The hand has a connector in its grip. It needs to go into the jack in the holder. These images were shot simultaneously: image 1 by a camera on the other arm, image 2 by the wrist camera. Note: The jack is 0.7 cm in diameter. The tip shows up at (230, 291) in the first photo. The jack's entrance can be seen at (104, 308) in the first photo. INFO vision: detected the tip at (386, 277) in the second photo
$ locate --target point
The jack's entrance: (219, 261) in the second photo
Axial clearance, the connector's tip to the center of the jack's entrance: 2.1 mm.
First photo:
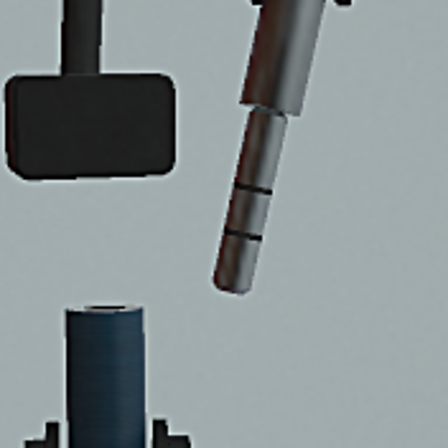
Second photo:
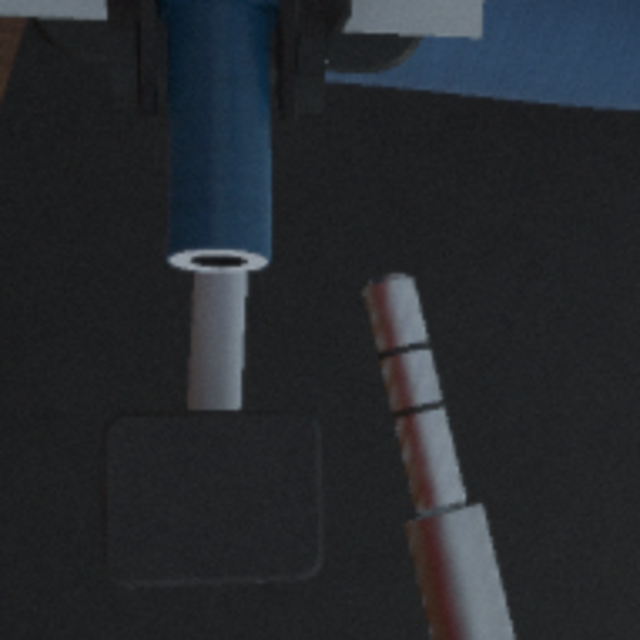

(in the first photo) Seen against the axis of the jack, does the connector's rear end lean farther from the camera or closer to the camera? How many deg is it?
closer, 2.0°
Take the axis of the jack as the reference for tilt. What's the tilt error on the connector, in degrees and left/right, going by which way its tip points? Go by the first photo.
13.0° left
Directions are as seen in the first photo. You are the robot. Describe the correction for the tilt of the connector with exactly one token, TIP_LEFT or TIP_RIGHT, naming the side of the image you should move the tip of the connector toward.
TIP_RIGHT
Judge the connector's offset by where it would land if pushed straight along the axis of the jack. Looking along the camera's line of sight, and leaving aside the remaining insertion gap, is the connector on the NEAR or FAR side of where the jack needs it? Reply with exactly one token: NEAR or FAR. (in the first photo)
FAR
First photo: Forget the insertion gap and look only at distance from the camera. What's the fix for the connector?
Move it toward the camera.
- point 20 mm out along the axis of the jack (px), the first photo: (102, 182)
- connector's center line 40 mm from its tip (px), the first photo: (283, 48)
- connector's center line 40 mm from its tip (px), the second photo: (461, 592)
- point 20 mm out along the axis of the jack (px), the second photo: (218, 422)
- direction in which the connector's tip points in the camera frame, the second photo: [-0.23, -0.97, 0.04]
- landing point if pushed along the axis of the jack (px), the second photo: (386, 260)
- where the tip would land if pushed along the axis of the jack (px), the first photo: (230, 304)
